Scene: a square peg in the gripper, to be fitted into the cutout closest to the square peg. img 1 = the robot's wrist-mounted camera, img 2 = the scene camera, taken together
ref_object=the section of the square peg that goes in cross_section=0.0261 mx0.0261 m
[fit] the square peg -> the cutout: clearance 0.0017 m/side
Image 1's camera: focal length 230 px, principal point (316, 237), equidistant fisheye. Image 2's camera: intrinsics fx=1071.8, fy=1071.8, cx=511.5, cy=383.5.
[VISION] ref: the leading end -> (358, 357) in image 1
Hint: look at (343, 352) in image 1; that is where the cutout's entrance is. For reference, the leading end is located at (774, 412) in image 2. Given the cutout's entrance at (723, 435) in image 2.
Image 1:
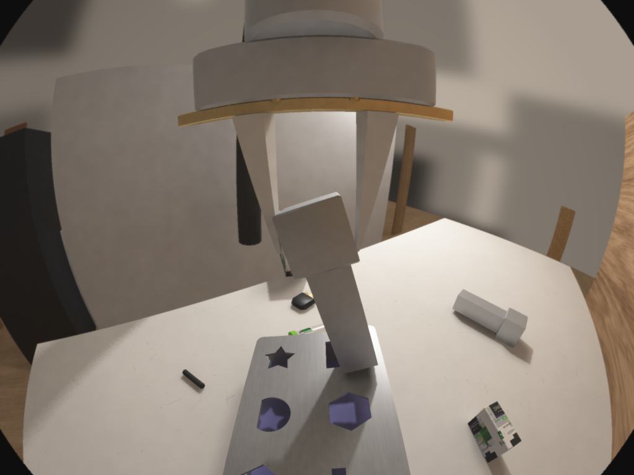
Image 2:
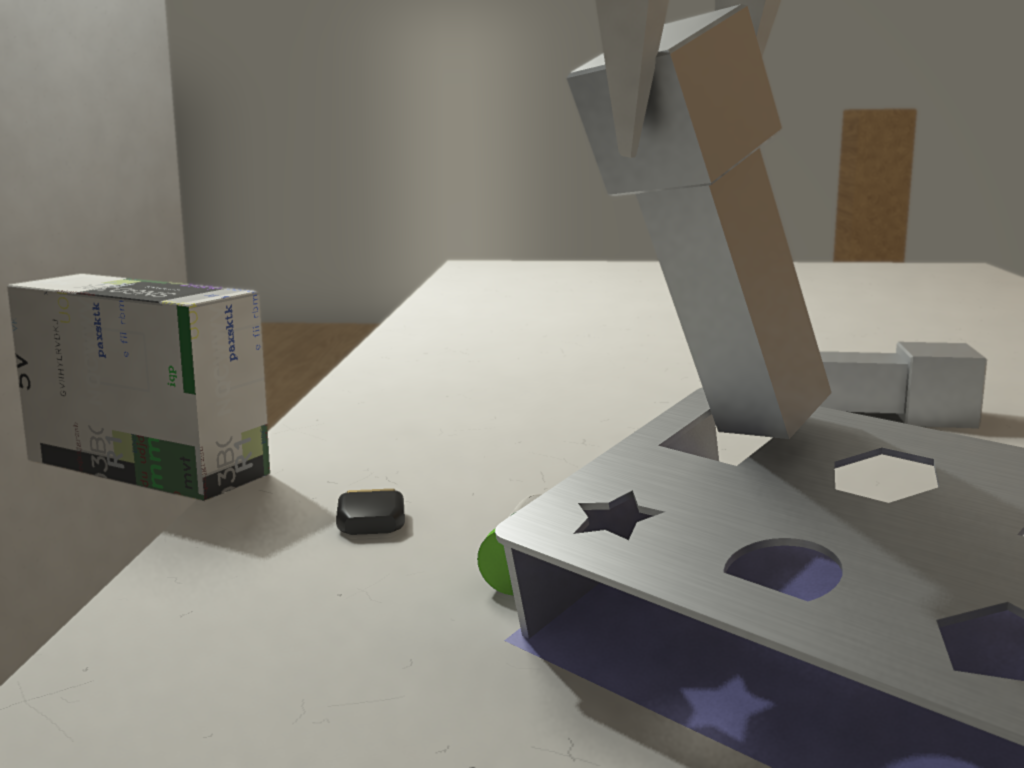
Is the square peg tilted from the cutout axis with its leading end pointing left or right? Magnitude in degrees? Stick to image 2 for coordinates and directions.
Right, 11.4°

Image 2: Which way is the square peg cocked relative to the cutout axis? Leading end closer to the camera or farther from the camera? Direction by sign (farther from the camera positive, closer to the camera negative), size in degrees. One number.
+2.5
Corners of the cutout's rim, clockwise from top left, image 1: (325, 341), (359, 337), (364, 363), (326, 368)
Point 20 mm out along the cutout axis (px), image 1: (341, 336)
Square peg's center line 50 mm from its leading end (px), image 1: (341, 306)
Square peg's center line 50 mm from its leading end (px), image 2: (728, 270)
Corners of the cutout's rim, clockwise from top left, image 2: (657, 445), (711, 407), (788, 424), (736, 465)
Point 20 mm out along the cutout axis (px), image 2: (717, 378)
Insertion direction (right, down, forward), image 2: [0.17, 0.90, 0.39]
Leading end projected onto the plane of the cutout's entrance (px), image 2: (775, 428)
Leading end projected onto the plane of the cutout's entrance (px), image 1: (359, 361)
